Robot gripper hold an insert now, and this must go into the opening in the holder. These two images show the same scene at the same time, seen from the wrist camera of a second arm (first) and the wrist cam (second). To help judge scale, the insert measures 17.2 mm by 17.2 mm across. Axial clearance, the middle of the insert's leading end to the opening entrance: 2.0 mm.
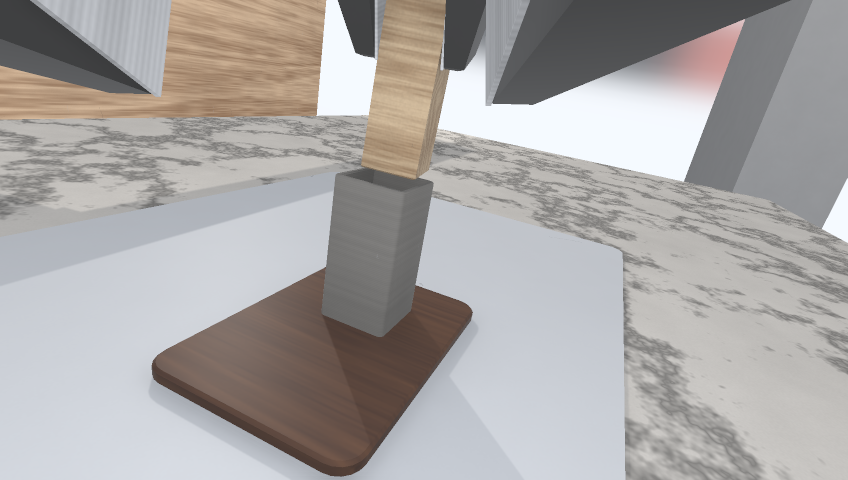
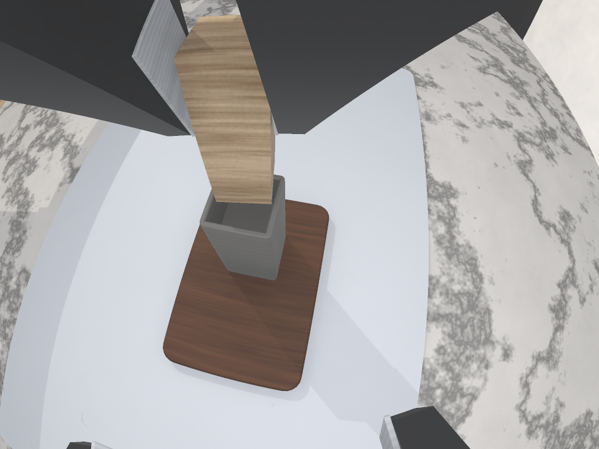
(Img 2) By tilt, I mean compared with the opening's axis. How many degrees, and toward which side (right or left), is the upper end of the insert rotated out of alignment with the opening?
1.8° to the right

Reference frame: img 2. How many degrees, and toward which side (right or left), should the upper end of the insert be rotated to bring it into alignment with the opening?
1.8° to the left

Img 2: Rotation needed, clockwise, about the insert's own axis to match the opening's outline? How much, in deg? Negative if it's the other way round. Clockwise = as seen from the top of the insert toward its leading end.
9.5

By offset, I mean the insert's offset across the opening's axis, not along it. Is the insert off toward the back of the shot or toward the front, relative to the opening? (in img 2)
Toward the back

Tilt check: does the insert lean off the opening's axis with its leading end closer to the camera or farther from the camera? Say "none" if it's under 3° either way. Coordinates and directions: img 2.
none
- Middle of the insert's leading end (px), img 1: [396, 169]
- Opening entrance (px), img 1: [386, 177]
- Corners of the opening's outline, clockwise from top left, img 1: [341, 174], [374, 167], [428, 181], [401, 190]
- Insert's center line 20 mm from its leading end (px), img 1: [408, 104]
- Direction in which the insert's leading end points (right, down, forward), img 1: [-0.20, 0.91, 0.35]
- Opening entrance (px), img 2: [242, 199]
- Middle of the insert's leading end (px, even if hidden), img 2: [246, 180]
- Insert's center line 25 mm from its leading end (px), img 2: [239, 125]
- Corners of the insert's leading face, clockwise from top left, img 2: [225, 160], [273, 161], [270, 203], [218, 201]
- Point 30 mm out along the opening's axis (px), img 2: [227, 133]
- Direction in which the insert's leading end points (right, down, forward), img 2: [-0.07, 0.44, 0.90]
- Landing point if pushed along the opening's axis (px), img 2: [247, 184]
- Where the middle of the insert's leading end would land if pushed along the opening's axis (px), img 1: [395, 175]

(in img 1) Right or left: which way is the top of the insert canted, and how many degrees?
Right, 1.8 degrees

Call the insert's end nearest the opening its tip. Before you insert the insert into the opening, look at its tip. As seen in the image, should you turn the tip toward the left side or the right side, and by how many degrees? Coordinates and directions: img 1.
The right side, 1.8 degrees
